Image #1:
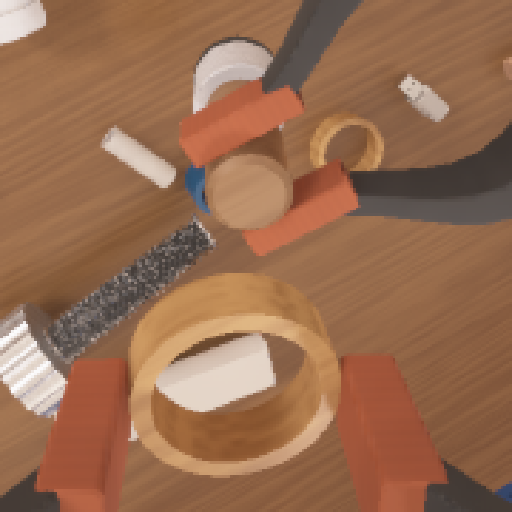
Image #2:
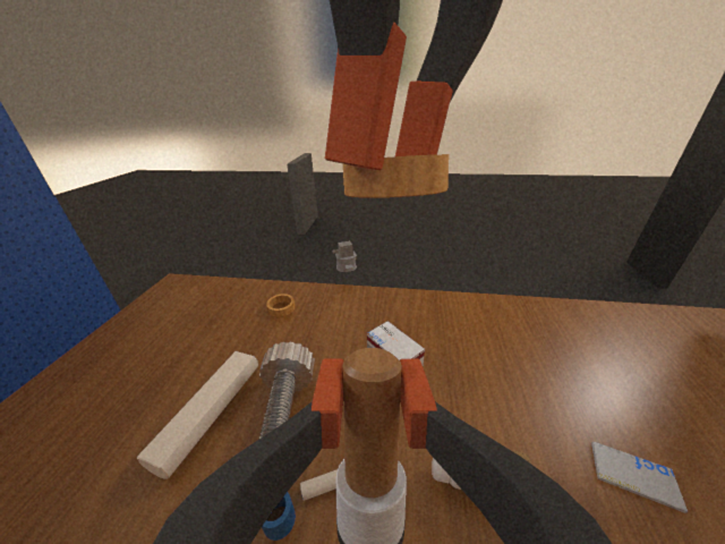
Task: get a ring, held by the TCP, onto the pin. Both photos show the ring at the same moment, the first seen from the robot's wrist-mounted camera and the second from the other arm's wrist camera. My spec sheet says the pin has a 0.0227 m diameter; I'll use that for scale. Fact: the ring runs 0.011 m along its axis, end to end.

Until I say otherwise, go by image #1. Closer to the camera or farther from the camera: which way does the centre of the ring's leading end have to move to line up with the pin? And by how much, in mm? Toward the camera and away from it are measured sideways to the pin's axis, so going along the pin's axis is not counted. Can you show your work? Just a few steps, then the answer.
Image #1: leading end at [228, 353], pin at [249, 197]
Image #2: leading end at [395, 192], pin at [372, 359]
Let g be the gap along the axis, d the offset away from image #1's camera, and s the offset to the right in image #1
s ≈ -6.9 mm
In image #1 it looks 27.0 mm out along the axis: 0.5 g + 0.86 d + 0.03 s = 27.0
In image #2 it looks 56.0 mm out along the axis: 0.86 g + 0.21 d - 0.47 s = 56.0
Solving: g = 62.5 mm, d = -4.7 mm
So: 4.7 mm farther
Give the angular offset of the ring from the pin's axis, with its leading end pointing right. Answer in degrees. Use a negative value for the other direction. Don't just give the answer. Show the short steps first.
Leading end at [228, 353]
10 mm back along its center line: [236, 395]
If it were straight, that would be at [230, 395]
The difference has a component of 6.3 px right
At about 6.06 px/mm, that's 6.3 / 6.06 = 1.0 mm
Its rear end leans asin(1.0 / 10) = 6° that way, so its leading end points left
So: -6
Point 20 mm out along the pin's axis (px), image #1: [254, 240]
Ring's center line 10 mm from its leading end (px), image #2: [394, 161]
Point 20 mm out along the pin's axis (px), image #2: [372, 311]
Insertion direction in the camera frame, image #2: [0.00, 0.97, 0.25]
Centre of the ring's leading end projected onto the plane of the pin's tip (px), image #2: [390, 354]
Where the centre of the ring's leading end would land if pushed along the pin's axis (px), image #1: [221, 181]
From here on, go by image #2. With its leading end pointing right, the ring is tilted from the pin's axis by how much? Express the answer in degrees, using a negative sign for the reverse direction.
3
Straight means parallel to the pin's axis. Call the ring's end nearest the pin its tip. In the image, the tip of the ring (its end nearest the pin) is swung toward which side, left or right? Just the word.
right
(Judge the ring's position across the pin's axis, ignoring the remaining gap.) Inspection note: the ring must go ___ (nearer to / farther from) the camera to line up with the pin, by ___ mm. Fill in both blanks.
Nearer to, 4.5 mm
